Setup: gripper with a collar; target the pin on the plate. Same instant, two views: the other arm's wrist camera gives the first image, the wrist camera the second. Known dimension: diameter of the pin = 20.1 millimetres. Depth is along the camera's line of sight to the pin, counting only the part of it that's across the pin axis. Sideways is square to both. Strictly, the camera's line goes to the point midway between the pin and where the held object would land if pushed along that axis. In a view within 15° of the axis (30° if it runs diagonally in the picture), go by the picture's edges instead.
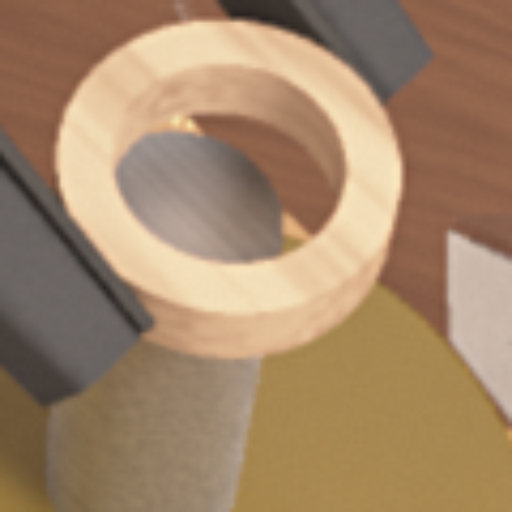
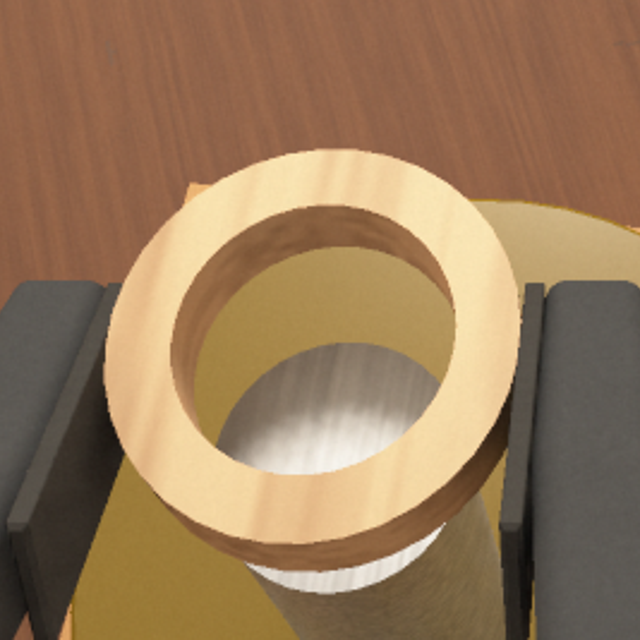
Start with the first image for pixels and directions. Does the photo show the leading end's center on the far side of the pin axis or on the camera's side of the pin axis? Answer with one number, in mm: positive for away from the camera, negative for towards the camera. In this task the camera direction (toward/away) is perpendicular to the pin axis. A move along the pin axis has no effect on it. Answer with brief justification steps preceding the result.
The first image: leading end at (222, 209), pin at (176, 221)
The second image: leading end at (330, 371), pin at (338, 462)
Let g be the gap along the axis, d the offset away from the first image's camera, and s the offset to the right in the first image
s ≈ 3.9 mm
In the first image it looks 1.7 mm out along the axis: 0.54 g + 0.84 d - 0.01 s = 1.7
In the second image it looks 2.5 mm across the axis (right is positive): -1.0 d - 0.06 s = 2.5
Solving: g = 7.5 mm, d = -2.7 mm
Final answer: -2.7

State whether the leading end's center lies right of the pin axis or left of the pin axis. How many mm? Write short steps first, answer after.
Leading end at (222, 209), pin at (176, 221)
Gap along the axis ≈ 7.4 mm
Pushed straight on, it lands at (215, 253)
Its miss has a component of 42.4 px right
Scale that way ≈ 10.82 px/mm
Offset = 42.4 / 10.82 = 3.9 mm
Final answer: 3.9 mm right

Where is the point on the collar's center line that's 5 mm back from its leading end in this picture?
(226, 178)

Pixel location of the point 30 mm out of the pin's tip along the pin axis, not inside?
(203, 32)

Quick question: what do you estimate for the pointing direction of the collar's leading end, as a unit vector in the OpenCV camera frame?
[-0.08, 0.68, 0.73]

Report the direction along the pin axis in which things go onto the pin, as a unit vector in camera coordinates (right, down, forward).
[-0.08, 0.68, 0.73]

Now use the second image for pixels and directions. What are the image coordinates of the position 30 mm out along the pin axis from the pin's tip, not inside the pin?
(267, 318)

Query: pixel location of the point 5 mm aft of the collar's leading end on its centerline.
(320, 347)

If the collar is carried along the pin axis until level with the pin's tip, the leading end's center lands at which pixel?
(345, 404)

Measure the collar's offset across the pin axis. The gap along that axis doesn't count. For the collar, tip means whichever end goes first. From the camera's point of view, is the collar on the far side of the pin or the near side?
The far side

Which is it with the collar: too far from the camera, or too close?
Too far from the camera, 4.1 mm.
